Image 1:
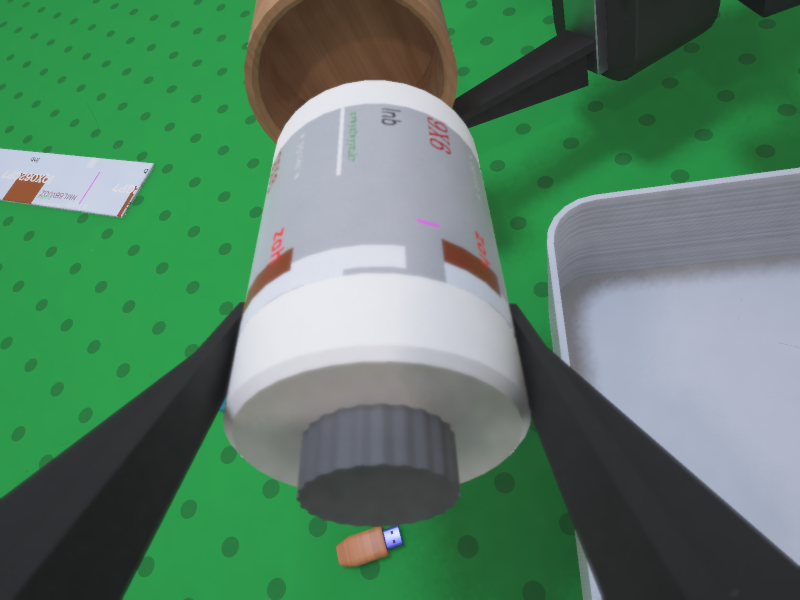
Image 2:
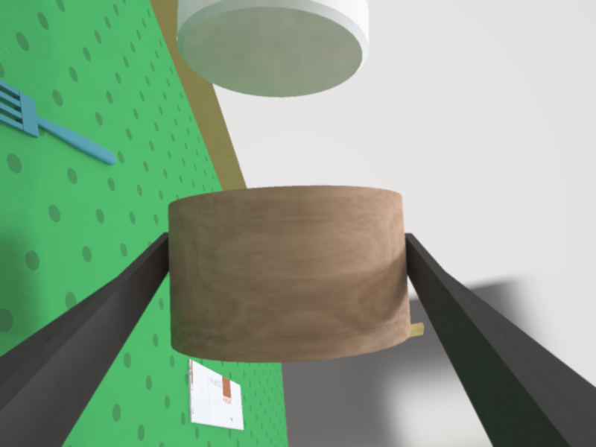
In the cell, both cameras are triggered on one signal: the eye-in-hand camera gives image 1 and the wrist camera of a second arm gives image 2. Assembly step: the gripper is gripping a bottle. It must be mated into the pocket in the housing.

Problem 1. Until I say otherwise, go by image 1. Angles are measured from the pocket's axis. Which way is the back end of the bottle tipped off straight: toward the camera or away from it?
The back end is tipped toward the camera.
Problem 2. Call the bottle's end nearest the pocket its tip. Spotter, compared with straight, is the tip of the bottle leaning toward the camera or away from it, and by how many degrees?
Away from the camera, 2°
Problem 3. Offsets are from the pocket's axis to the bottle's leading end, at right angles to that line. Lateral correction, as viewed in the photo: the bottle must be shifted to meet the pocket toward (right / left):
Left
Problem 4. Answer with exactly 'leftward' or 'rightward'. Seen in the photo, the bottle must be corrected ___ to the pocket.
leftward
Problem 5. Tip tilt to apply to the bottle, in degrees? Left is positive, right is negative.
+2°
